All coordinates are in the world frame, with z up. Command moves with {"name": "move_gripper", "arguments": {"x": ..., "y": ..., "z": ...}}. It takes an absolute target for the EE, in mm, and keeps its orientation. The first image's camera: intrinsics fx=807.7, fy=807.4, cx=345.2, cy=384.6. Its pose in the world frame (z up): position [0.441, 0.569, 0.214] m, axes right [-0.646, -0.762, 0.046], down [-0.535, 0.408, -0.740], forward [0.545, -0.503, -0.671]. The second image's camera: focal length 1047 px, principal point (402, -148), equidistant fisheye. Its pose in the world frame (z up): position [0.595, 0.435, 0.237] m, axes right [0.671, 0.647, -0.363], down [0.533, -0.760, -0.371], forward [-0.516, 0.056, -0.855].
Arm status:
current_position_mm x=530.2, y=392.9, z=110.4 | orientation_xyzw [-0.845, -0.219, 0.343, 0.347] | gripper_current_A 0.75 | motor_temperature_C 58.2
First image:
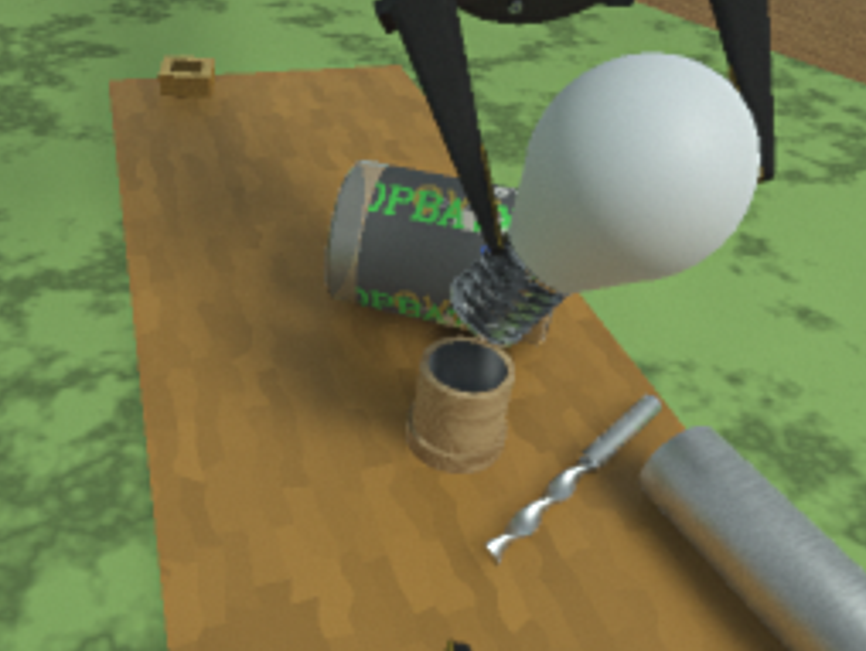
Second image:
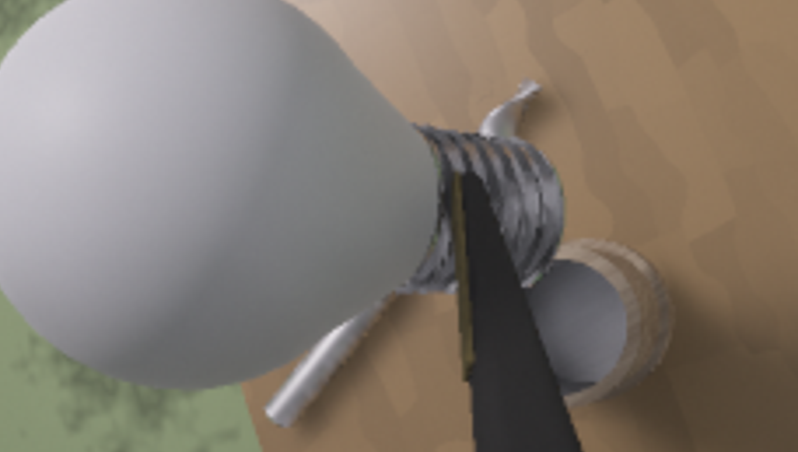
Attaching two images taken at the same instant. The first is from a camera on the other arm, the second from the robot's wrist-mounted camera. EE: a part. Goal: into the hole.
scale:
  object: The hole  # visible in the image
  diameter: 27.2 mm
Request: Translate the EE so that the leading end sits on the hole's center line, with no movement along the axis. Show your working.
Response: Now at x=530.2, y=392.9, z=110.4
Move by x=12.7, y=-15.5, z=0.0
x: 530.2 + 12.7 = 542.9
y: 392.9 - 15.5 = 377.4
z: 110.4 + 0.0 = 110.4
Answer: {"name": "move_gripper", "arguments": {"x": 542.9, "y": 377.4, "z": 110.4}}
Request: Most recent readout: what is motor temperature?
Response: 58.2 C
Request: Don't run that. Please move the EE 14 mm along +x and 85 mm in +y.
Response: {"name": "move_gripper", "arguments": {"x": 544.2, "y": 477.9, "z": 110.4}}
